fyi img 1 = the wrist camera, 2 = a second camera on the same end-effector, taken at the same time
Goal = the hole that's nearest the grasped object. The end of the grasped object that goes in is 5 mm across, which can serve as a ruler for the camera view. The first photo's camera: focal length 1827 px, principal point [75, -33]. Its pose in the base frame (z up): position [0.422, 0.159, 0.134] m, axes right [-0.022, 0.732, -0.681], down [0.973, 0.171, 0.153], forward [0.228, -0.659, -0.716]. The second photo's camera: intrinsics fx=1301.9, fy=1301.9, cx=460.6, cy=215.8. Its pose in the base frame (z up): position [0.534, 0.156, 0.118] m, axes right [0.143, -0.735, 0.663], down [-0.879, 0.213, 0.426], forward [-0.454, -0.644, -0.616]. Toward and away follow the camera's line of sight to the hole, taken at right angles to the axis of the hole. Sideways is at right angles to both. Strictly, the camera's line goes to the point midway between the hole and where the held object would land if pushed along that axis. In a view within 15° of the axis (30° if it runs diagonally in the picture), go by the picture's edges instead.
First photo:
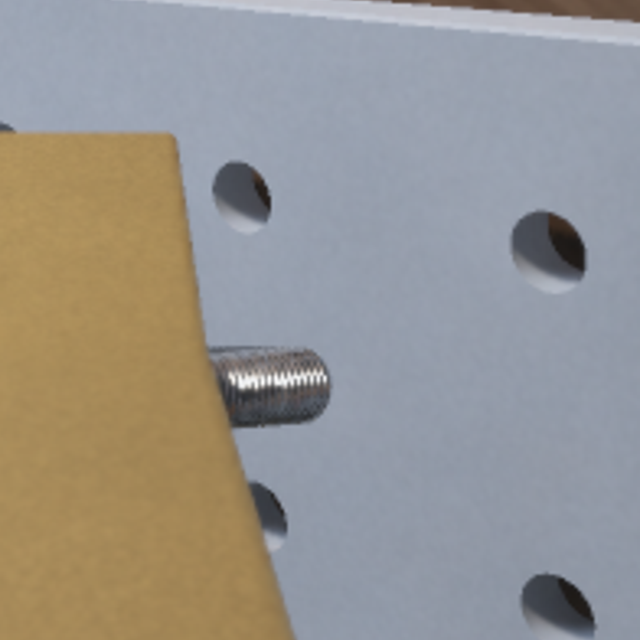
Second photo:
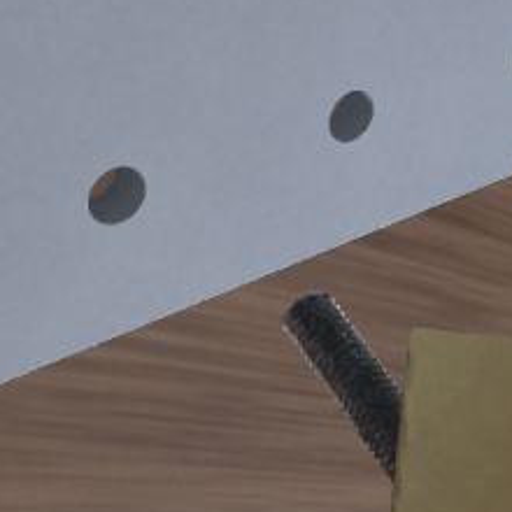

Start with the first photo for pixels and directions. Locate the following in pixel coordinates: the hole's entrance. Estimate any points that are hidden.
[548, 252]

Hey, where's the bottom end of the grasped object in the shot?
[300, 384]

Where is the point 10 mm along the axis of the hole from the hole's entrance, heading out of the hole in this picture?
[478, 289]

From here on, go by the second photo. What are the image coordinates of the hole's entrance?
[117, 195]

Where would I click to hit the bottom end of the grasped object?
[304, 309]

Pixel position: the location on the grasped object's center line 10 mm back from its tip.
[367, 395]

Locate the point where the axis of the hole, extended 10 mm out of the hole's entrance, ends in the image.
[170, 240]

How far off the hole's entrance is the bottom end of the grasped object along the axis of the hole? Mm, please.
28.2 mm

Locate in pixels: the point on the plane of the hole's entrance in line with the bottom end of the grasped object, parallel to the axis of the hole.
[137, 175]

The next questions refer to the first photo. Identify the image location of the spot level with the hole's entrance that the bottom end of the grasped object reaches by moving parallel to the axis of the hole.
[520, 267]

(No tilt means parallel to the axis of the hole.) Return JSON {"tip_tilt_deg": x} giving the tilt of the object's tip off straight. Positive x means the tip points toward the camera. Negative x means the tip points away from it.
{"tip_tilt_deg": -13}

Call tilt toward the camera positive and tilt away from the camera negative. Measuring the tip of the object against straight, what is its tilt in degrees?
-13°

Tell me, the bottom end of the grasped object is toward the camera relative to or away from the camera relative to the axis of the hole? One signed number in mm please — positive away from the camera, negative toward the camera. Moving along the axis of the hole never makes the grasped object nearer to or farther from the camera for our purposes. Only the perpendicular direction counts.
2.8

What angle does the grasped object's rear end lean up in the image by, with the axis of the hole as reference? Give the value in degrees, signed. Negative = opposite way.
13

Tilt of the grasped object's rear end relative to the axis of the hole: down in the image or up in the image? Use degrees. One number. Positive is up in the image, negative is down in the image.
13

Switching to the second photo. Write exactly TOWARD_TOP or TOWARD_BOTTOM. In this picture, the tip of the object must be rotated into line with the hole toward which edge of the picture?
TOWARD_BOTTOM
